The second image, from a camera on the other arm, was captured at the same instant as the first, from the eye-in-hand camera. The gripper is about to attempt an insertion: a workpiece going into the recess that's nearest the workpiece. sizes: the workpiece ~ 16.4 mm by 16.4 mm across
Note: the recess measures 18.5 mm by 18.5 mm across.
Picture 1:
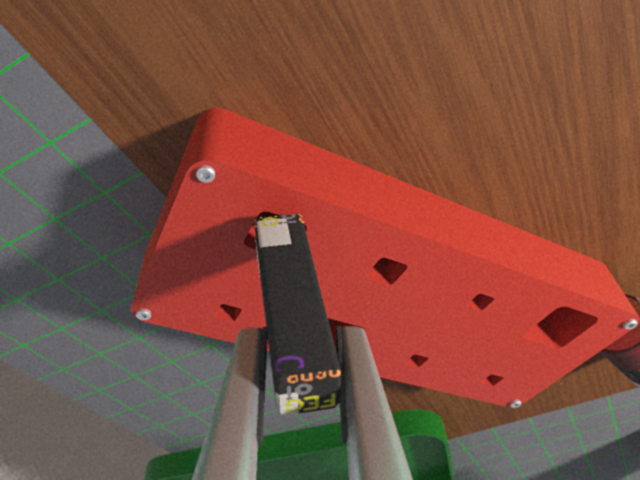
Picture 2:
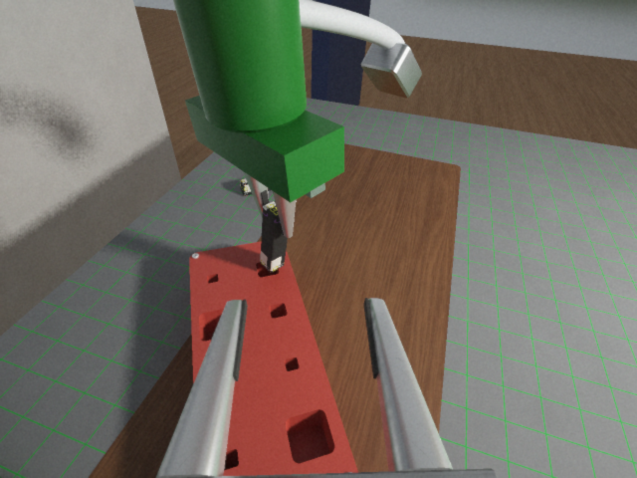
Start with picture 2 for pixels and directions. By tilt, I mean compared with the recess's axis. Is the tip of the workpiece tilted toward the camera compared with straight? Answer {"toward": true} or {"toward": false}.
{"toward": false}
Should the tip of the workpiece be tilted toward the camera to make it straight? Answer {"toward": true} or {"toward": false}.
{"toward": true}
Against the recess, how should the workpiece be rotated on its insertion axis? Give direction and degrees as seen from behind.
Clockwise 26°
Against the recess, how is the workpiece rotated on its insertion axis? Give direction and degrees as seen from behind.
Anticlockwise 26°
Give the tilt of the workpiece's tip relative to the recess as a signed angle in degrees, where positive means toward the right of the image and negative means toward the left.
-6°
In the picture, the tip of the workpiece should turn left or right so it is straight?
right
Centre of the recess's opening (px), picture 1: (275, 235)
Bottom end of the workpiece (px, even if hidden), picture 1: (278, 233)
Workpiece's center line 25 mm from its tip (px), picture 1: (288, 283)
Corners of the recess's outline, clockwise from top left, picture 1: (261, 209), (310, 225), (287, 259), (241, 245)
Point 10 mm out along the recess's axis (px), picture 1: (275, 255)
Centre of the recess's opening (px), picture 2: (267, 268)
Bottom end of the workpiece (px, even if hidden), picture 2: (272, 263)
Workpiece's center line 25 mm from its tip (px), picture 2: (273, 244)
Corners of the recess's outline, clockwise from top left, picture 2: (255, 262), (275, 259), (279, 273), (258, 277)
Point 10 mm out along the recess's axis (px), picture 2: (266, 260)
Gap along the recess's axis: 3.8 mm
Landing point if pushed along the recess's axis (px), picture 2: (272, 266)
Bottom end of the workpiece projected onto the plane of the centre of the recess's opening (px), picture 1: (278, 225)
